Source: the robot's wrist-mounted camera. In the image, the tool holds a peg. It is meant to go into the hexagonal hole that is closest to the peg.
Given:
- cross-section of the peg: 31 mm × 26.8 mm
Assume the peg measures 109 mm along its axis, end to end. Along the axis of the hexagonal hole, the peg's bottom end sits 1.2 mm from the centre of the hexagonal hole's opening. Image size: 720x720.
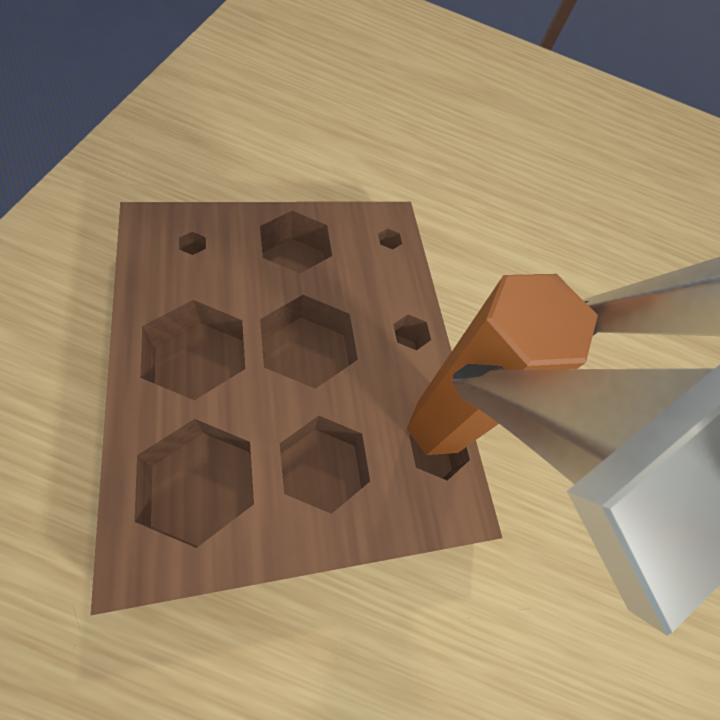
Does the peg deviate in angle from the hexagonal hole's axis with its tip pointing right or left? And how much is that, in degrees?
4° right
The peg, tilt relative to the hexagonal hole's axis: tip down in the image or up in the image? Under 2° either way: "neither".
neither
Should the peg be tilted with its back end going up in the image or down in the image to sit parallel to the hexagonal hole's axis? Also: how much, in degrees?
1° up
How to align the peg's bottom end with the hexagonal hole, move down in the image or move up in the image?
down
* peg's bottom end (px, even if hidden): [437, 426]
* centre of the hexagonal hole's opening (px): [439, 447]
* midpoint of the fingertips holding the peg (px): [510, 350]
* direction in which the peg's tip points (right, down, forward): [-0.09, 0.40, 0.91]
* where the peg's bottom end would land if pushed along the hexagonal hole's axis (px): [436, 427]
